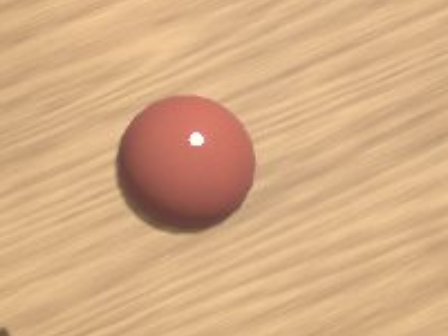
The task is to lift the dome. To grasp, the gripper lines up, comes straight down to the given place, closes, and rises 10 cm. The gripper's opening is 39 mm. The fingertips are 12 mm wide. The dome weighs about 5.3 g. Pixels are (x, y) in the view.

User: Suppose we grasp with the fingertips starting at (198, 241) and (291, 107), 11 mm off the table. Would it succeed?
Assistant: No
